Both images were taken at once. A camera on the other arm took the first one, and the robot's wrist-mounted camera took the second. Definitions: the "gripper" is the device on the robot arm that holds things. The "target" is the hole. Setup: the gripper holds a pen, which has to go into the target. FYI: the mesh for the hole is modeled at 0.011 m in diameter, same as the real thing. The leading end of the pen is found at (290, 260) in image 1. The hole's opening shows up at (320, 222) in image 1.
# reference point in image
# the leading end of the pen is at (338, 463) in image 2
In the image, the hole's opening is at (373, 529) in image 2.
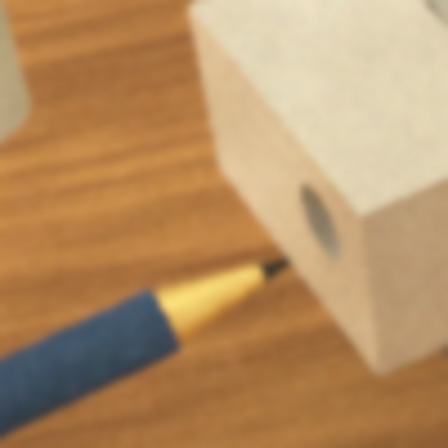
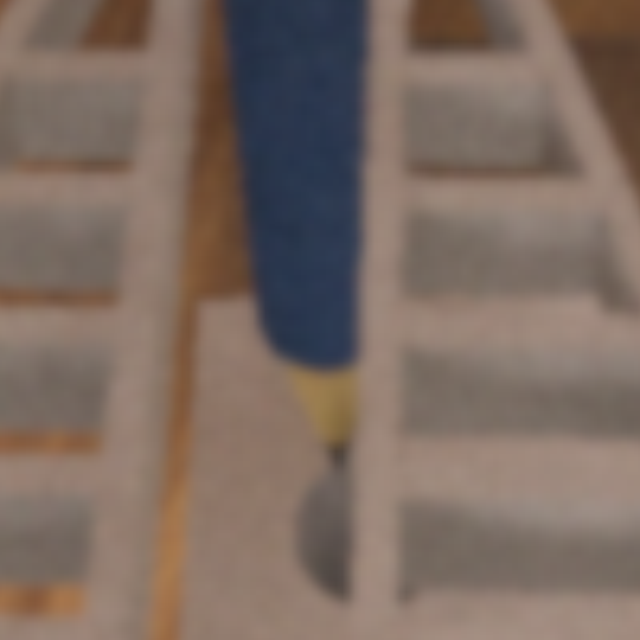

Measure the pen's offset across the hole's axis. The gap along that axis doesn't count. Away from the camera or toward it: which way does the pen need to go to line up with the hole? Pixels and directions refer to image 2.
toward
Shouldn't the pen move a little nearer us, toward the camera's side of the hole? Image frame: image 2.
Yes
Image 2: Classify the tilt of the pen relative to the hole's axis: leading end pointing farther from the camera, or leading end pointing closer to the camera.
Closer
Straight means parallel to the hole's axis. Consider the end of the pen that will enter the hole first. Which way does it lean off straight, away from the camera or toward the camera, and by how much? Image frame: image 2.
Toward the camera, 2°
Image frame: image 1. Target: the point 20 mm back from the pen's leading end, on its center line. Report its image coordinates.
(150, 327)
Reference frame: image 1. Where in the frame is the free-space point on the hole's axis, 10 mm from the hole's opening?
(250, 253)
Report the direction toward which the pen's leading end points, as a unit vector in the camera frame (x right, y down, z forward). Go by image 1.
[0.86, -0.44, 0.24]
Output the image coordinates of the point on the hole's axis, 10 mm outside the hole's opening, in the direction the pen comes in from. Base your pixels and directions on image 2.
(368, 456)
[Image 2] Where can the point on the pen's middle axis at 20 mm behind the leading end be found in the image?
(325, 291)
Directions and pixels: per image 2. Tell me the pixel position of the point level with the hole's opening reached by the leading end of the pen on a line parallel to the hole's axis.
(342, 504)
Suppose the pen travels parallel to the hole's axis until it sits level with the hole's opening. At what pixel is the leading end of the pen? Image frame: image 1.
(329, 242)
